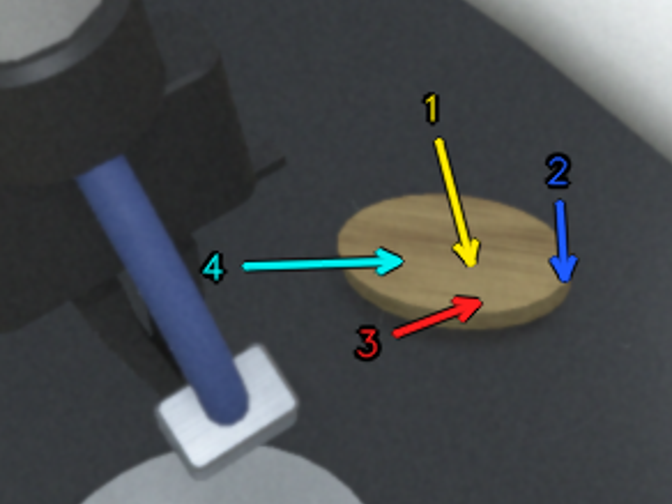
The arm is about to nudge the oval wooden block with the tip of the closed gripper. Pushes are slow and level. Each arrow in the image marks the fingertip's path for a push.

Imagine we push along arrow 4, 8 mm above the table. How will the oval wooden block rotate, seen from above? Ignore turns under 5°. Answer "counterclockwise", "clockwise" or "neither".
neither
